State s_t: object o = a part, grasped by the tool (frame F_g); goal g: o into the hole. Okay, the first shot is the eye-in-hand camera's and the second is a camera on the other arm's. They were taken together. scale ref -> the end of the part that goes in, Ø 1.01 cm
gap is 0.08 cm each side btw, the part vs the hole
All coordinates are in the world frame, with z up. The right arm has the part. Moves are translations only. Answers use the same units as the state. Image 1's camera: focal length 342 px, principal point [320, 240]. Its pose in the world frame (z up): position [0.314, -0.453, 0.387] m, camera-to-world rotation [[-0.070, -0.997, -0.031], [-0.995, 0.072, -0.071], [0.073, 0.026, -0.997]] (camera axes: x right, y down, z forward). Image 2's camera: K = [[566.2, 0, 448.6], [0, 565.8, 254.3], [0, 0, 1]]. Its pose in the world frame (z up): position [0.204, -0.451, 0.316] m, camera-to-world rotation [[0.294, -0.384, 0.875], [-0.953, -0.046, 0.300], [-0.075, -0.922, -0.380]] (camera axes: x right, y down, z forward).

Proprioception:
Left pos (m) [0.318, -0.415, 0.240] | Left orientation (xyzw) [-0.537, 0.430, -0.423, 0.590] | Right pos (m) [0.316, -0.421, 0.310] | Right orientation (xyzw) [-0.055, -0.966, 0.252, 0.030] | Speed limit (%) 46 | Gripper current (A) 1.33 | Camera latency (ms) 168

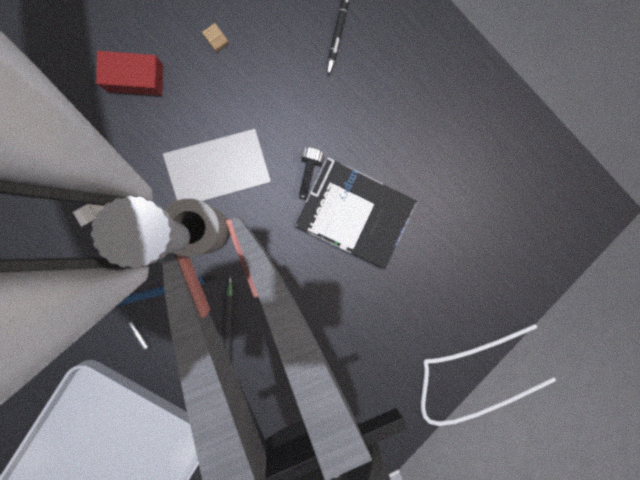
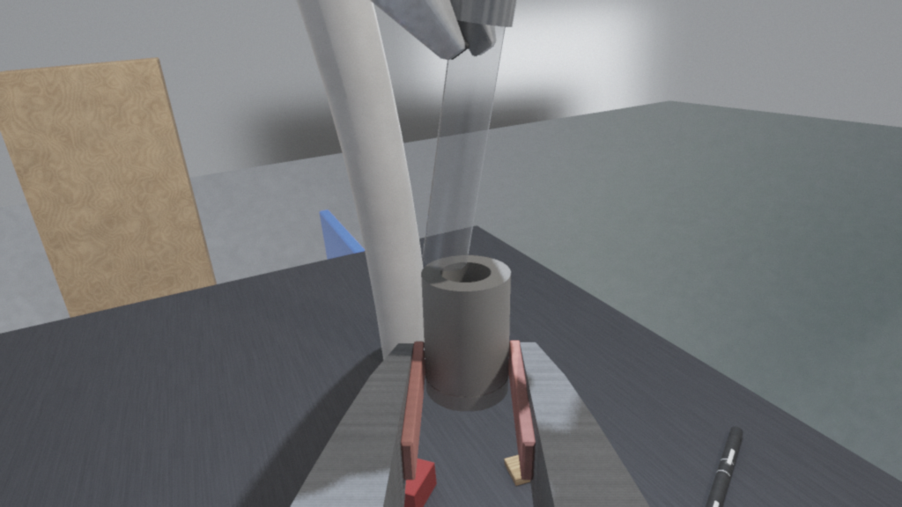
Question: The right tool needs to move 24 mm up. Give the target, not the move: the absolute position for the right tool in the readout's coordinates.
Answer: [0.316, -0.421, 0.334]
